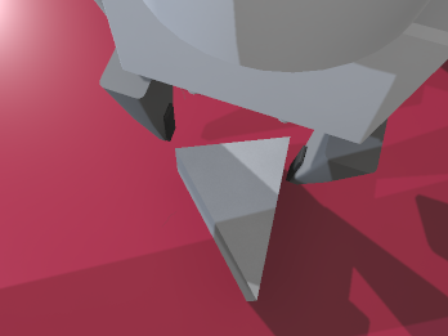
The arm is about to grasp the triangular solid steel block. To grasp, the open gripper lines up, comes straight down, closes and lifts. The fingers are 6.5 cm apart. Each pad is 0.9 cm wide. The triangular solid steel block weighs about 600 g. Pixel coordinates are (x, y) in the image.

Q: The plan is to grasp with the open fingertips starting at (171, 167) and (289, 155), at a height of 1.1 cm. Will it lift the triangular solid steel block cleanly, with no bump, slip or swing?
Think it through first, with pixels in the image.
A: Way in: clear.
The fingers overlap it by 2.6 cm from their tips.
Width at the pads: 5.6 cm
Once gripped, the pads press on it head-on.
Weight: about 600 g
Center of mass: (236, 199), 2.4 cm horizontally from the middle of where it's gripped
The pads can hold that.
Answer: Yes
